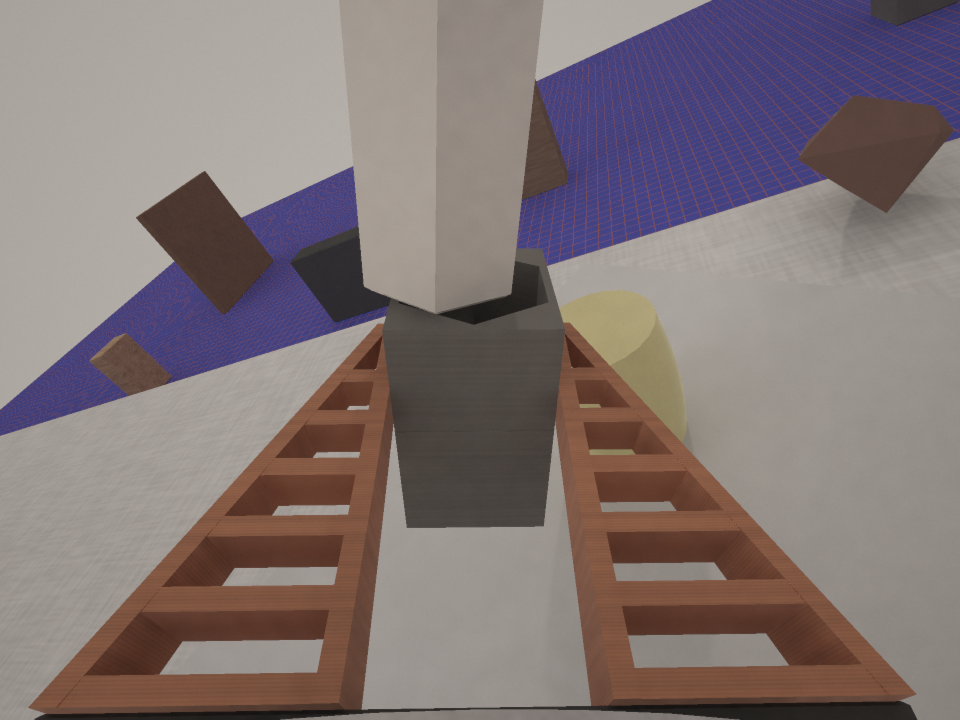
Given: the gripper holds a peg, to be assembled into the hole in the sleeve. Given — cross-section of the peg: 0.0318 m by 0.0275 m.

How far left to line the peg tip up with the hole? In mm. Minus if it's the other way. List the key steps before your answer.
Tip at (440, 275), hole at (473, 283)
Gap along the axis ≈ 1.3 mm
Pushed straight in, it lands at (440, 281)
Its miss has a component of 32.8 px left
Scale that way ≈ 4.97 px/mm
Offset = 32.8 / 4.97 = 6.6 mm
Answer: -6.6
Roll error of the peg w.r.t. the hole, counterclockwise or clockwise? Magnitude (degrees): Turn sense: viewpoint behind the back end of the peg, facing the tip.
clockwise, 1 degree
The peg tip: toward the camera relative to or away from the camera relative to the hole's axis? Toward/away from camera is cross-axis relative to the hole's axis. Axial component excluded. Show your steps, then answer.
Tip at (440, 275), hole at (473, 283)
Gap along the axis ≈ 1.3 mm
Pushed straight in, it lands at (440, 281)
Its miss has a component of 2.9 px away from the camera
Scale that way ≈ 2.19 px/mm
Offset = 2.9 / 2.19 = 1.3 mm
Answer: away
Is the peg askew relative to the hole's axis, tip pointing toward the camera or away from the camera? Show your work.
If it were straight, the peg would be seen about 65° from end-on
It's seen about 62° from end-on
Its back end leans 65 - 62 = 3° toward the camera, so its tip points away from the camera
Answer: away
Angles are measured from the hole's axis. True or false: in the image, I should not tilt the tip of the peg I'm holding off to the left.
True
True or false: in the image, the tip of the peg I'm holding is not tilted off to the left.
False
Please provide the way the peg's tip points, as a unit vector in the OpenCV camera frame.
[-0.06, 0.79, 0.61]
